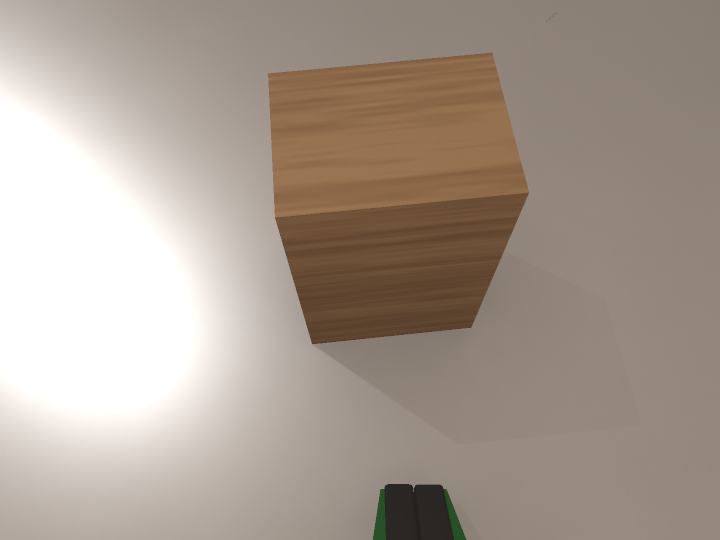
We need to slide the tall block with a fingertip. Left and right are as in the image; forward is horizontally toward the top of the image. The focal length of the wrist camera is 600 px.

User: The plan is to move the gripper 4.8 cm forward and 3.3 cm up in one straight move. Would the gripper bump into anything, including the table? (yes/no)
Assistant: yes

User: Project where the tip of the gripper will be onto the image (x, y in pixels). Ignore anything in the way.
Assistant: (412, 272)

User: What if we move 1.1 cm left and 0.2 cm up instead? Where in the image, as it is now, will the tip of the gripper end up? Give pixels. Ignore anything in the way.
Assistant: (365, 511)

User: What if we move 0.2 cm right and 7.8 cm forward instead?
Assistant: (409, 226)

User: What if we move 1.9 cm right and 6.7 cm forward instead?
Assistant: (471, 259)

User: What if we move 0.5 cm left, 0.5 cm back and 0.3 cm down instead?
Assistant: (390, 534)
